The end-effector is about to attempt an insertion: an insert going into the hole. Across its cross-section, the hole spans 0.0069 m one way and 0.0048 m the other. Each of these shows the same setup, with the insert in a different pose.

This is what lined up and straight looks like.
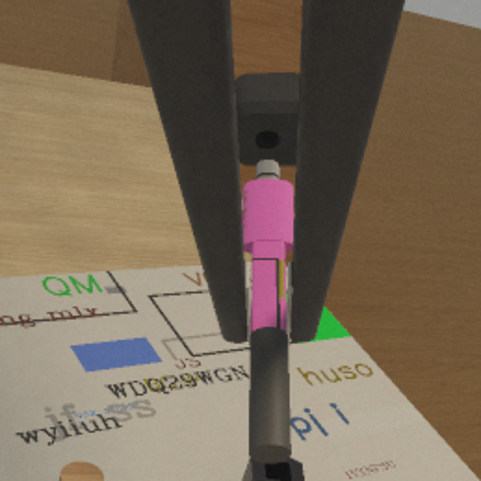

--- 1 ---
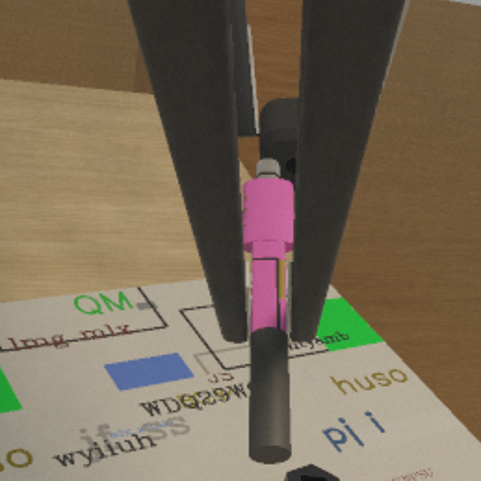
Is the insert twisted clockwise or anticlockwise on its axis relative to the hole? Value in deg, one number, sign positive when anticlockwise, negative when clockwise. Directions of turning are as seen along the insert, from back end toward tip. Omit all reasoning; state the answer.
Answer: -3
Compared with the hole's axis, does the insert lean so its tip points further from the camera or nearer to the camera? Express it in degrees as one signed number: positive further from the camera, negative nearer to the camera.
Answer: 0
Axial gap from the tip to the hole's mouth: 2 mm

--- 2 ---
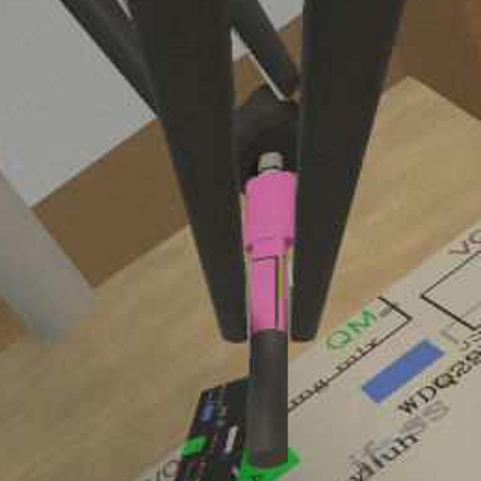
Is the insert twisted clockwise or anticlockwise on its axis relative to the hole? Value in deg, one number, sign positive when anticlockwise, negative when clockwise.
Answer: -33
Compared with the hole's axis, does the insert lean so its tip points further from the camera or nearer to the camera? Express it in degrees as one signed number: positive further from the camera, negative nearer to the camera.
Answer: -2
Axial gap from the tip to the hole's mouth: 3 mm

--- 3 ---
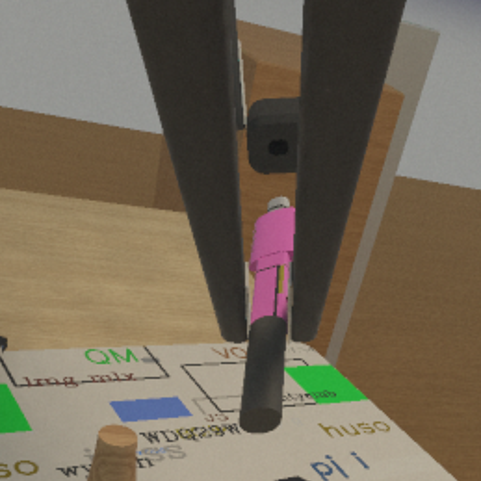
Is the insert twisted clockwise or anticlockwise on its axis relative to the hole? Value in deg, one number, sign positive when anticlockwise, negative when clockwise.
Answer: 16
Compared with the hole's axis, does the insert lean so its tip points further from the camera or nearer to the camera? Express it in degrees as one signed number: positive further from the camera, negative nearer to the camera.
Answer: 1
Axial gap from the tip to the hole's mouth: 48 mm

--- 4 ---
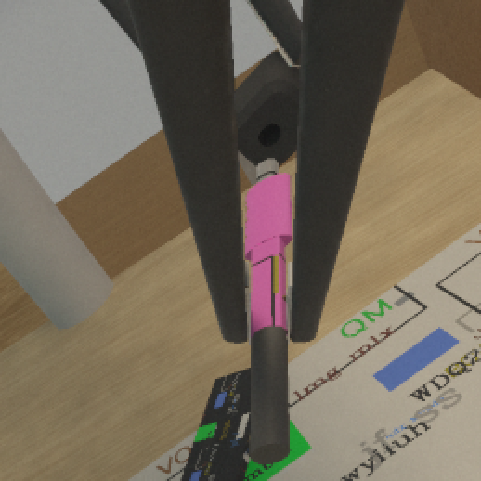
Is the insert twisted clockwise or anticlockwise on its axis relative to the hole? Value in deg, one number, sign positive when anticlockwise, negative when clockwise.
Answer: -16
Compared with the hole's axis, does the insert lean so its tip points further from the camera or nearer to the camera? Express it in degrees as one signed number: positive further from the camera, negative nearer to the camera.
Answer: 0
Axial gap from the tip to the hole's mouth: 9 mm
